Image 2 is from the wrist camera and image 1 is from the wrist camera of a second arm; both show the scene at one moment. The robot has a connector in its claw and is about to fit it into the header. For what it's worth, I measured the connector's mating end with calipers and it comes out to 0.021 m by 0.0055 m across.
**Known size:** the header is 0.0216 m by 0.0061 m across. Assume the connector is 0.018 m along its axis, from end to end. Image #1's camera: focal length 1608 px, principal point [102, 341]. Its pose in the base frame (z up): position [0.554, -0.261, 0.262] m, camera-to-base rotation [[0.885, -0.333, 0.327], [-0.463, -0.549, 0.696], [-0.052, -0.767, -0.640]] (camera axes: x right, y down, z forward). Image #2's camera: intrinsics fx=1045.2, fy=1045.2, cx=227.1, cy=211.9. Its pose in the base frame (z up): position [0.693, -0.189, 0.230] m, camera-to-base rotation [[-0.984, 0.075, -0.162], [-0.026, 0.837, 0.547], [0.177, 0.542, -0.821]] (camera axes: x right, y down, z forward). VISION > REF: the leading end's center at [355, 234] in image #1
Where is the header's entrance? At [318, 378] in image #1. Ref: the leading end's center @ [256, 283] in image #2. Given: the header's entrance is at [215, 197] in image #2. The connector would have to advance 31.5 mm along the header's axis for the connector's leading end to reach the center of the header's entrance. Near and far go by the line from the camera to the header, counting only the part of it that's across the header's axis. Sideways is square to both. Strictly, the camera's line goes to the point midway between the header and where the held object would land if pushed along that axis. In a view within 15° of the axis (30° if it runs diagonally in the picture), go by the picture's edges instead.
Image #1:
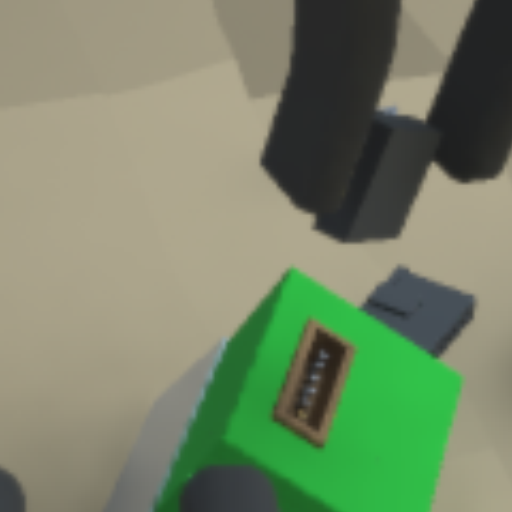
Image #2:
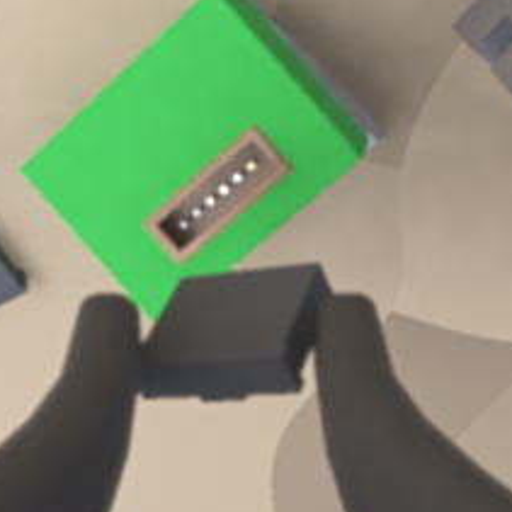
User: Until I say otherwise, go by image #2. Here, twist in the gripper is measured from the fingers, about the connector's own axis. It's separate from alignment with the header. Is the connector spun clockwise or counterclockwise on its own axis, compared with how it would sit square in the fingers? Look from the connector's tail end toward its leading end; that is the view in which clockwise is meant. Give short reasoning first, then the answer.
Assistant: Across its leading end, its midline runs from [190, 290] to [327, 276]
Square in the fingers, that would run from [182, 264] to [333, 303]
So it's rolled about 25° counterclockwise
Final answer: counterclockwise
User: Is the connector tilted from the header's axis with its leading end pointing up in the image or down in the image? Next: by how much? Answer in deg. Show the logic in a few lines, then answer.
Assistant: Leading end at [256, 283]
10 mm back along its center line: [230, 336]
If it were straight, that would be at [243, 304]
The difference has a component of 35.6 px down in the image
At about 7.78 px/mm, that's 35.6 / 7.78 = 4.6 mm
Its tail end leans asin(4.6 / 10) = 27° that way, so its leading end points up in the image
Final answer: up, 27 degrees
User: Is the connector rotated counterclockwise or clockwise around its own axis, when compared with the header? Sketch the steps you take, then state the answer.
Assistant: Across its leading end, its midline runs from [190, 290] to [327, 276]
Matched to the header, that would run from [209, 313] to [308, 250]
So it's rolled about 25° clockwise
Final answer: clockwise
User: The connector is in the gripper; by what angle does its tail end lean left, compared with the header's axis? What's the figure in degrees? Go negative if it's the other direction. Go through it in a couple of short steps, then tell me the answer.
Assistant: Leading end at [256, 283]
10 mm back along its center line: [230, 336]
If it were straight, that would be at [243, 304]
The difference has a component of 15.5 px left
At about 7.99 px/mm, that's 15.5 / 7.99 = 1.9 mm
Its tail end leans asin(1.9 / 10) = 11° that way, so its leading end points right
Final answer: +11
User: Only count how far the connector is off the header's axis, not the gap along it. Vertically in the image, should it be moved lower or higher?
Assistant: Higher
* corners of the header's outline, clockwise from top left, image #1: [317, 327], [348, 346], [318, 432], [286, 411]
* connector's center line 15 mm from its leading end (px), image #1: [396, 138]
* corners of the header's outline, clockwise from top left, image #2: [155, 224], [252, 139], [277, 168], [179, 252]
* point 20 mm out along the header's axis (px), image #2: [188, 221]
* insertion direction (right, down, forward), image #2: [0.18, -0.19, 0.97]
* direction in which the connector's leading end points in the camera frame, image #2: [0.35, -0.61, 0.72]
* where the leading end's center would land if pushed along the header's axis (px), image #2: [286, 233]
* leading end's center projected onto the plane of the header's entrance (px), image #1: [248, 358]
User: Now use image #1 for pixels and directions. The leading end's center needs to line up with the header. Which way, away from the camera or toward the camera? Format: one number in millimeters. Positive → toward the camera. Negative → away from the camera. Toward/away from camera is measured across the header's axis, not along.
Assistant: -7.7
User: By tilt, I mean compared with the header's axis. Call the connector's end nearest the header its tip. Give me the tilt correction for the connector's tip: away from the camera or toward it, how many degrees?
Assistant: Away from the camera, 24°
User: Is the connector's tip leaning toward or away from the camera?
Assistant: It's leaning toward the camera.
